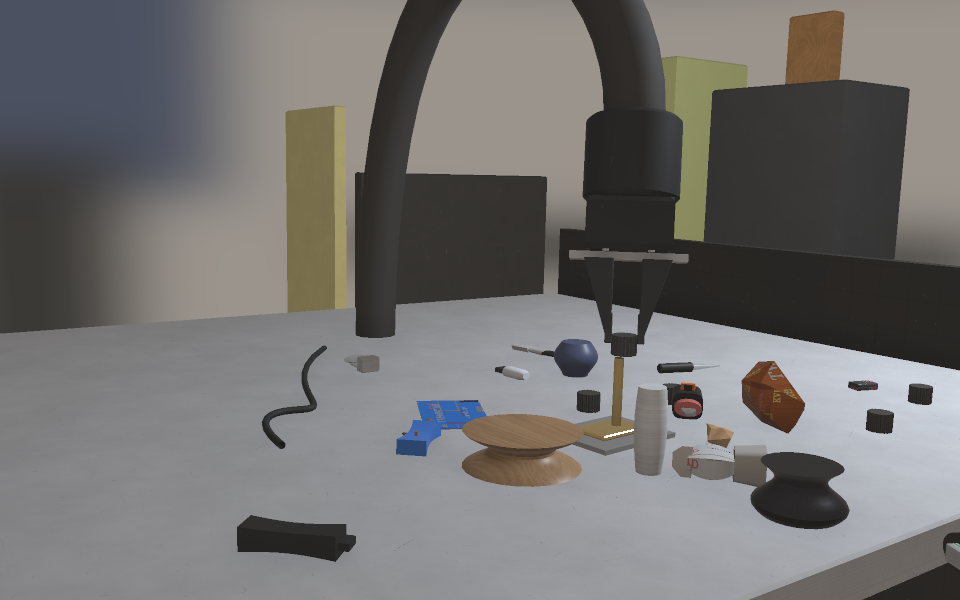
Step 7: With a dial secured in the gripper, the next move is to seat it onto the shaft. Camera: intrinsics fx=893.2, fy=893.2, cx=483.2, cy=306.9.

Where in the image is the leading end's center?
(623, 354)
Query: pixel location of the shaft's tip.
(619, 357)
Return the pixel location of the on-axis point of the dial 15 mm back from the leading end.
(624, 335)
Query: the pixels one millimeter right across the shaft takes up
1.3
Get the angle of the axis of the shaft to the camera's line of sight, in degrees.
79°
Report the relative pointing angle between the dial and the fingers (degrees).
12°
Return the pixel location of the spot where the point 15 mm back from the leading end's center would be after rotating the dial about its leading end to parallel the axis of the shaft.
(624, 335)
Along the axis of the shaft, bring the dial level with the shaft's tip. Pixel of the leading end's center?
(623, 357)
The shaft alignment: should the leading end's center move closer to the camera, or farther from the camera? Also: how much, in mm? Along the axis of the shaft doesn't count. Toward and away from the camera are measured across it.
Can't tell exactly from this view: somewhere between 14.0 mm closer and 3.0 mm farther. A closer look or another angle would help.
